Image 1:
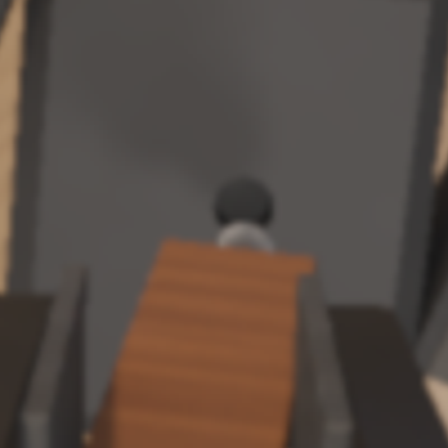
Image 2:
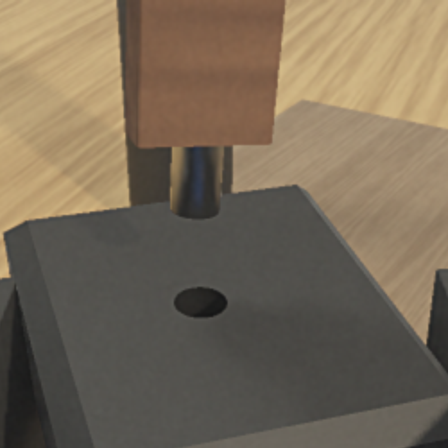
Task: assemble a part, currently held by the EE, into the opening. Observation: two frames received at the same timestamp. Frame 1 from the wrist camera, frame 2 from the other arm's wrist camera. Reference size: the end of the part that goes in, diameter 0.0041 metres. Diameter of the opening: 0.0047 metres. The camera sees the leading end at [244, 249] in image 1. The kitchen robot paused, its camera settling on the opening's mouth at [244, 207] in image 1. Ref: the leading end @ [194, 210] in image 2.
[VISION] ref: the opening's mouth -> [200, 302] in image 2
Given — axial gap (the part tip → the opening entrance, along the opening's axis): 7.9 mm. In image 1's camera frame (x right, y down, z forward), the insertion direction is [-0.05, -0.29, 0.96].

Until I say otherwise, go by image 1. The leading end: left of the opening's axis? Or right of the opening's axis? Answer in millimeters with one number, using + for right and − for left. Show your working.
Leading end at [244, 249], opening at [244, 207]
Gap along the axis ≈ 7.9 mm
Pushed straight in, it lands at [242, 229]
Its miss has a component of 1.7 px left
Scale that way ≈ 12.95 px/mm
Offset = 1.7 / 12.95 = 0.1 mm
Answer: -0.1

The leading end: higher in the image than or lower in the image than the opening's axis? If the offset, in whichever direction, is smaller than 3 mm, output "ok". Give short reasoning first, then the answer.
Leading end at [244, 249], opening at [244, 207]
Gap along the axis ≈ 7.9 mm
Pushed straight in, it lands at [242, 229]
Its miss has a component of 22.3 px down in the image
Scale that way ≈ 12.82 px/mm
Offset = 22.3 / 12.82 = 1.7 mm
Answer: ok

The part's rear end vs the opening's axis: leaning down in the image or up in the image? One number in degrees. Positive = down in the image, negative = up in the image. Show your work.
Leading end at [244, 249]
30 mm back along its center line: [199, 416]
If it were straight, that would be at [254, 349]
The difference has a component of 68.0 px down in the image
At about 16.24 px/mm, that's 68.0 / 16.24 = 4.2 mm
Its rear end leans asin(4.2 / 30) = 8° that way, so its leading end points up in the image
Answer: 8
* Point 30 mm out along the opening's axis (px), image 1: [253, 291]
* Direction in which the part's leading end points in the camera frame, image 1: [0.06, -0.42, 0.90]
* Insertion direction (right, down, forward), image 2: [-0.02, 0.73, 0.68]
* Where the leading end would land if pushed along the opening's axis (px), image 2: [194, 291]
